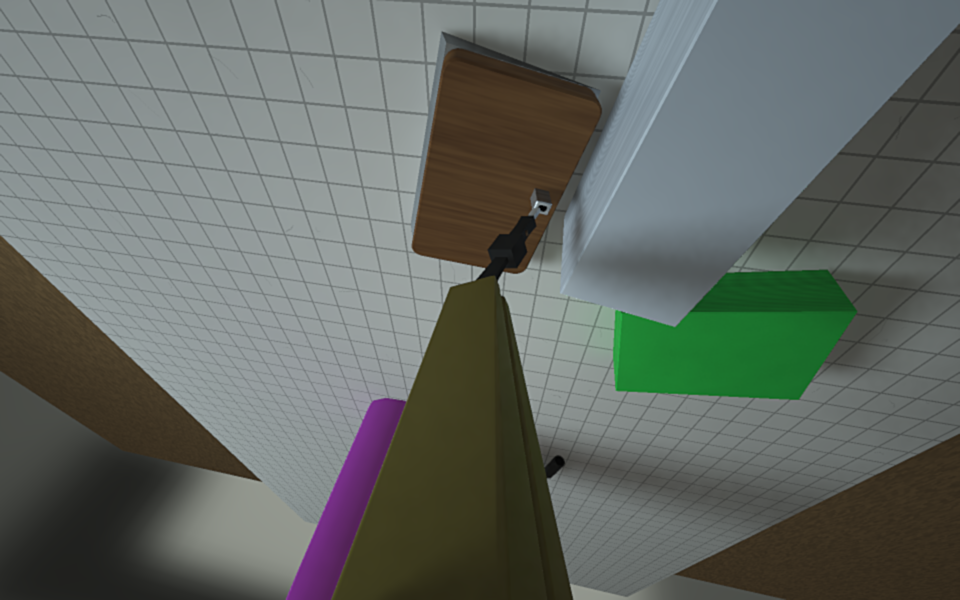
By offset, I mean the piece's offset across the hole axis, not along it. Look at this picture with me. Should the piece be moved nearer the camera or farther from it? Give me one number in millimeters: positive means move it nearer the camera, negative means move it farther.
-1.0 mm
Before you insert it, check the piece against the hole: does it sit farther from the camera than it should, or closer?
Closer
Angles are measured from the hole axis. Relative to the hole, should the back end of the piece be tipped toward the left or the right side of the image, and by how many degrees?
Toward the right side, 24.8 degrees
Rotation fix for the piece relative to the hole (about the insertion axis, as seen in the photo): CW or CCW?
CW
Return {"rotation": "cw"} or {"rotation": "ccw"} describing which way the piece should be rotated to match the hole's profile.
{"rotation": "cw"}
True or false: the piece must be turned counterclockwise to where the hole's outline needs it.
False
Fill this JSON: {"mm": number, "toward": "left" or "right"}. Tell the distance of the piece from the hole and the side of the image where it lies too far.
{"mm": 2.6, "toward": "left"}
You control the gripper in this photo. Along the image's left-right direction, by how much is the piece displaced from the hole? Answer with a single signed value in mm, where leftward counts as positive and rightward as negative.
+2.6 mm
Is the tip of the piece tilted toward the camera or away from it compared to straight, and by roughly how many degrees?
Away from the camera, 9.2°
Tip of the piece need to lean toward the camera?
Yes
